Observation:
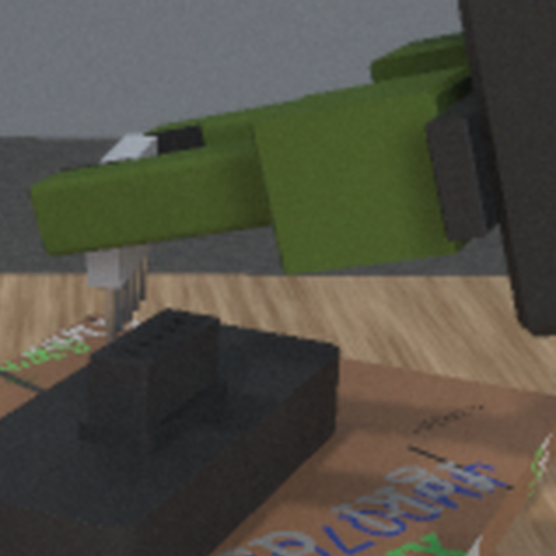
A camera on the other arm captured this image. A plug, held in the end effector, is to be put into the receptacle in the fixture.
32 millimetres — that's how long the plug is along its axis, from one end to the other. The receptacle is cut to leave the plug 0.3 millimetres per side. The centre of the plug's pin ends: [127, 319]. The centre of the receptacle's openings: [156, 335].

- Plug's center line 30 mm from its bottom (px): [121, 167]
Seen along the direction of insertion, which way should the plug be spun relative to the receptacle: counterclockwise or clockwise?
It should be spun clockwise.
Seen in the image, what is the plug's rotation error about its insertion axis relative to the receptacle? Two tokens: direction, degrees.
anticlockwise 11
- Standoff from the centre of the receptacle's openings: 2.5 mm
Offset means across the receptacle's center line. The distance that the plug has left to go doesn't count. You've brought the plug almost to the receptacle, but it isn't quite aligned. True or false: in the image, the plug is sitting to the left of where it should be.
True
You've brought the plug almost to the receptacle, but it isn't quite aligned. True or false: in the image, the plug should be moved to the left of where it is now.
False
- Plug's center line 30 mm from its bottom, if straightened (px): [129, 163]
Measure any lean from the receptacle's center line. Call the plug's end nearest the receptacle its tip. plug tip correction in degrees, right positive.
-3
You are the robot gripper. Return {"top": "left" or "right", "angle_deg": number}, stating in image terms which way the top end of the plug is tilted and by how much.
{"top": "left", "angle_deg": 3}
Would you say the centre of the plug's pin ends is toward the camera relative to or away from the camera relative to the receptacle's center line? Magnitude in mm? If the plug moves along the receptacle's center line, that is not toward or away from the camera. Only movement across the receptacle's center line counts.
Away, 2.0 mm
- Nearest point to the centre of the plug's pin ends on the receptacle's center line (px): [157, 323]
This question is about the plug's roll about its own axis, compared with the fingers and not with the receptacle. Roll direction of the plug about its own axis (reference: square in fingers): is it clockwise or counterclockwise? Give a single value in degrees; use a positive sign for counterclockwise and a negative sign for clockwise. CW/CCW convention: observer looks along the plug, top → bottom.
11
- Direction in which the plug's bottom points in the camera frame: [0.01, 0.90, 0.44]
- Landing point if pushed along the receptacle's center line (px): [127, 331]
